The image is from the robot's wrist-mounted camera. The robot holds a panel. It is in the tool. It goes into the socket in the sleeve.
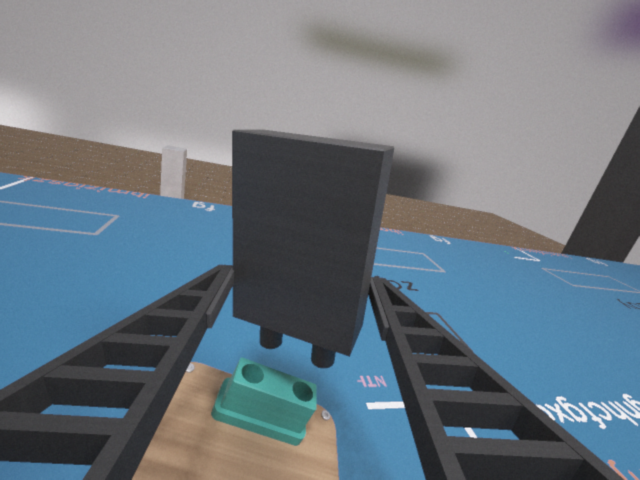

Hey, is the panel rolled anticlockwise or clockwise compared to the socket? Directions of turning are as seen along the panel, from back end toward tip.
Clockwise
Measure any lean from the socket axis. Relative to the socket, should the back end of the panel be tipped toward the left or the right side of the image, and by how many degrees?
Toward the right side, 19.6 degrees
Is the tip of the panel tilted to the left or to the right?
The tip is tilted to the right.
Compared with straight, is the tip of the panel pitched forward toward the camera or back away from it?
The tip is pitched back away from the camera.
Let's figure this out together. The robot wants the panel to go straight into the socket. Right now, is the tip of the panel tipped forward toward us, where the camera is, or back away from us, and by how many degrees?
Back away from us, 7.2 degrees.
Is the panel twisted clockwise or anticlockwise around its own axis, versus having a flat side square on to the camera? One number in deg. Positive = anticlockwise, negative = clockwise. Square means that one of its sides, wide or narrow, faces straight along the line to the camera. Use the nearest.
-21.5
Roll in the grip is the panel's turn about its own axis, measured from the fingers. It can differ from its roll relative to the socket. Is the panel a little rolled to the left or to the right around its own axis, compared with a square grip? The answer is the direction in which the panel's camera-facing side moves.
Left
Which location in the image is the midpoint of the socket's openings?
(278, 382)
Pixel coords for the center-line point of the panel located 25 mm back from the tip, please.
(301, 293)
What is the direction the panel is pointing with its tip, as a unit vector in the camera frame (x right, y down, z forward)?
[-0.10, 0.93, 0.36]
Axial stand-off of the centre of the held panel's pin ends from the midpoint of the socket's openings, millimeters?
16.5 mm
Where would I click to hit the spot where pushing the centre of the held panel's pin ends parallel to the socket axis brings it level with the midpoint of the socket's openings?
(278, 382)
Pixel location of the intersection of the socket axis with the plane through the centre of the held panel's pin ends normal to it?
(296, 351)
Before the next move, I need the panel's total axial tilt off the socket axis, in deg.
20.8
